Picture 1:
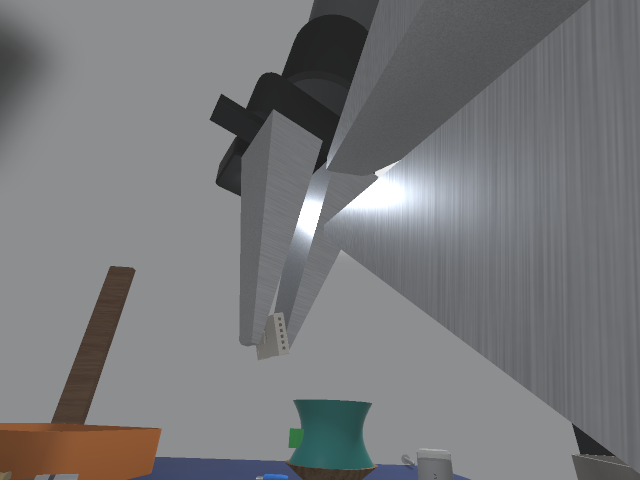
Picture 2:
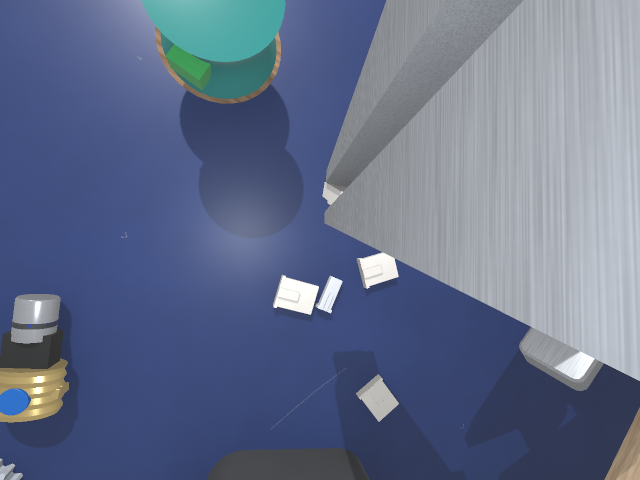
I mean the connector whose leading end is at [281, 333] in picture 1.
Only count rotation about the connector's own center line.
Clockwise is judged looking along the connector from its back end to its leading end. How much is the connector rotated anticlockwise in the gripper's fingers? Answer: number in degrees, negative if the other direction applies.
-24
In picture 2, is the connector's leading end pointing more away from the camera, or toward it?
Away
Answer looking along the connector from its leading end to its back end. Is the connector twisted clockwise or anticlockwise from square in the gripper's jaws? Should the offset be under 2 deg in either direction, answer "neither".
Anticlockwise
